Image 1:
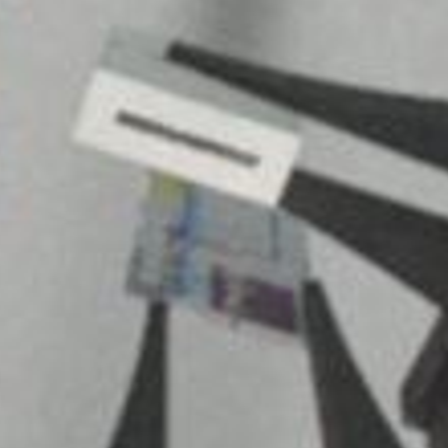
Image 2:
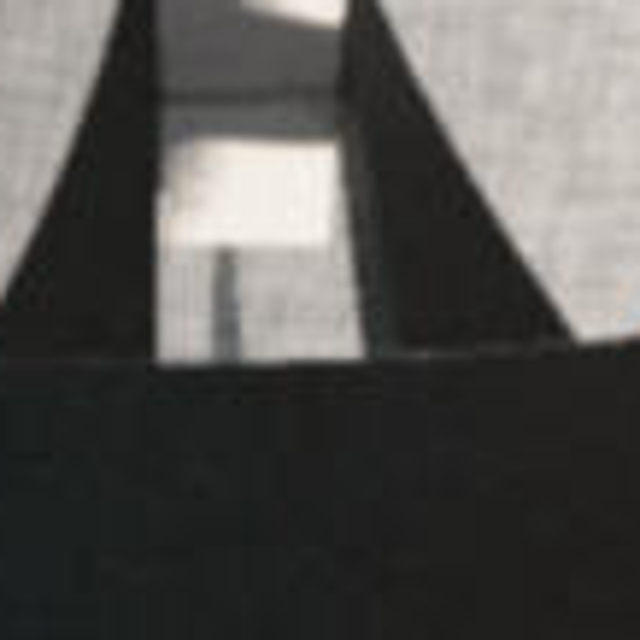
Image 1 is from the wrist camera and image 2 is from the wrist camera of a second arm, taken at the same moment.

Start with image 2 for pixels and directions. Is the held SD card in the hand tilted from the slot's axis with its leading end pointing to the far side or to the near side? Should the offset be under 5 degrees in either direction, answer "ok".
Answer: ok
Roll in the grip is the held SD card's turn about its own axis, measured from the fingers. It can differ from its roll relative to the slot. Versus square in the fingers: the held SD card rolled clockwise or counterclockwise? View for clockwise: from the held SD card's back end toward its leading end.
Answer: clockwise
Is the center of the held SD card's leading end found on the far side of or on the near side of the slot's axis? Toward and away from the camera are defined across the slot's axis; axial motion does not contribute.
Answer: near side
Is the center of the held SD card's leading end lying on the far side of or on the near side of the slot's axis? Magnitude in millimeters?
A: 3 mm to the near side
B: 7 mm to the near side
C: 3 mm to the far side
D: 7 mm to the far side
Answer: B
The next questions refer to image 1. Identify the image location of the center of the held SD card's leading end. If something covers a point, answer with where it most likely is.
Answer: x=225, y=199
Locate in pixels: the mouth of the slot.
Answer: x=187, y=139
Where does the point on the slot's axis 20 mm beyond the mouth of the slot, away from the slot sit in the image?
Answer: x=180, y=194
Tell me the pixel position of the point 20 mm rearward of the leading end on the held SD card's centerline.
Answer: x=223, y=268
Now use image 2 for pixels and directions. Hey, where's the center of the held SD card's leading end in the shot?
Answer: x=231, y=316
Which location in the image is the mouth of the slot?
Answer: x=237, y=118
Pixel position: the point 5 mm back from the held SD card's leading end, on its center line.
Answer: x=229, y=354
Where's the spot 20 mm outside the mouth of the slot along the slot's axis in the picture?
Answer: x=232, y=285
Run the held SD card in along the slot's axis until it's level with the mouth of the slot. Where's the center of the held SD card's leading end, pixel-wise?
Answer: x=235, y=164
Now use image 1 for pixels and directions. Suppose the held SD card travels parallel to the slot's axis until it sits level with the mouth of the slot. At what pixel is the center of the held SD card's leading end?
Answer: x=227, y=150
